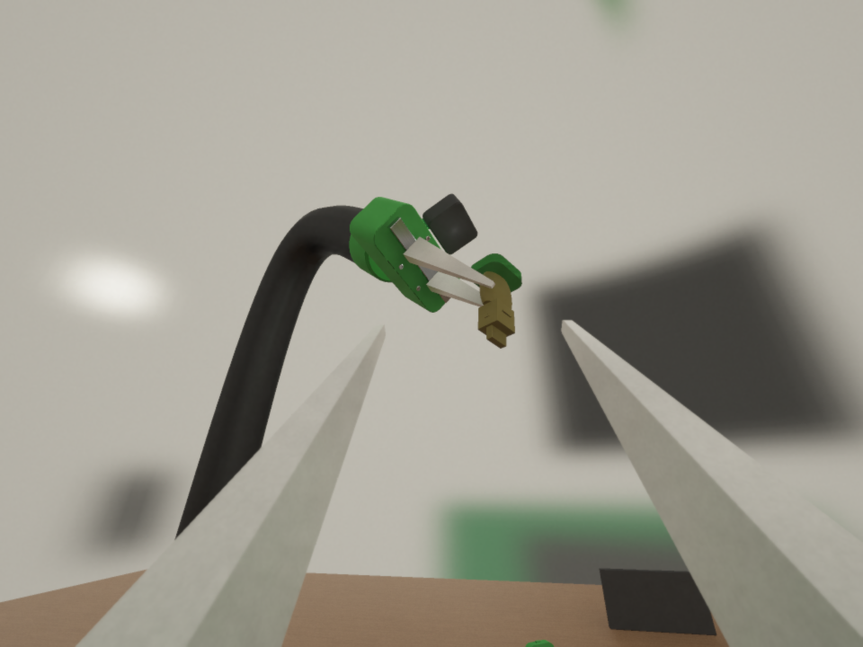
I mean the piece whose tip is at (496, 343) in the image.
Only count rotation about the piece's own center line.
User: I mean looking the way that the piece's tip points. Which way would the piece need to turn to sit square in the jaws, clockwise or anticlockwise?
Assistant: anticlockwise
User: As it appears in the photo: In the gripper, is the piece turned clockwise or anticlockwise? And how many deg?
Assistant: anticlockwise, 19°
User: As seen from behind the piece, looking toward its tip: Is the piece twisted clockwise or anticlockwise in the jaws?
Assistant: clockwise
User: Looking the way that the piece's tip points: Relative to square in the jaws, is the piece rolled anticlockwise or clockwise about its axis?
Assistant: clockwise
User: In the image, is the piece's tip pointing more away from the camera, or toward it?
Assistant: toward
